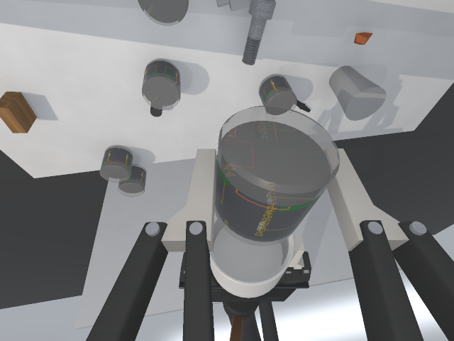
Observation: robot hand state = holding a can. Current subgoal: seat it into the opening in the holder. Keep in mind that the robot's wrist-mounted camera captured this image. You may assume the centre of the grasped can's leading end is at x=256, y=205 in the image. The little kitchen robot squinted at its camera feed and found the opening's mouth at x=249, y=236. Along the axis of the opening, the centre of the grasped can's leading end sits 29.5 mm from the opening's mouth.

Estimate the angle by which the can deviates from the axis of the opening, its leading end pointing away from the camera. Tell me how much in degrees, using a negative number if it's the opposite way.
-1

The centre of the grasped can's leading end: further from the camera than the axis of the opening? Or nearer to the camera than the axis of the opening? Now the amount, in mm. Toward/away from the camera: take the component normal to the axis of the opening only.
Further, 7.2 mm

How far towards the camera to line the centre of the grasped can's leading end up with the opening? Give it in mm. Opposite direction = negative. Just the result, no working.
7.2

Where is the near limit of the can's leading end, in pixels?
x=250, y=242

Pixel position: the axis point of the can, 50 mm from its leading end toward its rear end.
x=278, y=145

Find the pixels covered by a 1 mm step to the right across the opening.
1.5

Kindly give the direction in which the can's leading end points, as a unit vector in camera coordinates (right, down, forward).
[-0.10, 0.63, 0.77]

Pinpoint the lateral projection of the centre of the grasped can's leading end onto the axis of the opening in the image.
x=253, y=215

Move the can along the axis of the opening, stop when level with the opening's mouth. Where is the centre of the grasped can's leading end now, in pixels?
x=252, y=226

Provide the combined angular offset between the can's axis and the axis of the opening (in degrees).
6°
